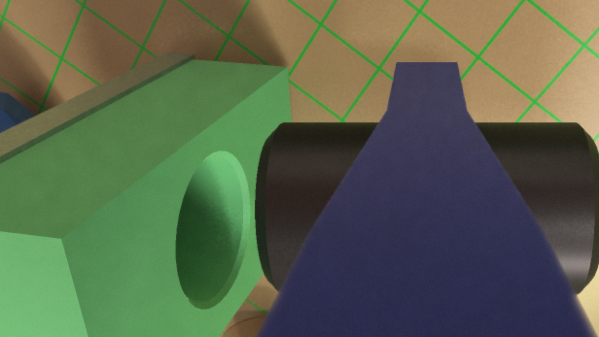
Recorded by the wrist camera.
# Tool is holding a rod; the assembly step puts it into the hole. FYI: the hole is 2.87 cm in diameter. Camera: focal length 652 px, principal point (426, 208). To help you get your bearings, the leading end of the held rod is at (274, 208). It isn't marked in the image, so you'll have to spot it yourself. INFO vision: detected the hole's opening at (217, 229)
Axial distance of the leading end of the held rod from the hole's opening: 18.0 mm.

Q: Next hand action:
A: Tilt the rod's rear end 6.4° toward the bottom of the picture and 7.5° toward the viewer, pivoting on its tip. Move the rod 4.8 mm toward the bottom of the picture and 18.5 mm away from the viewer. Then slide it straight in.
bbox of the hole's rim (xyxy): [179, 156, 247, 303]
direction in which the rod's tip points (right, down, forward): [-1.00, 0.00, 0.00]
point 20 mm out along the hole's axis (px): (316, 241)
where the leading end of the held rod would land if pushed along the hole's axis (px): (171, 197)
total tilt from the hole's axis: 9.8°
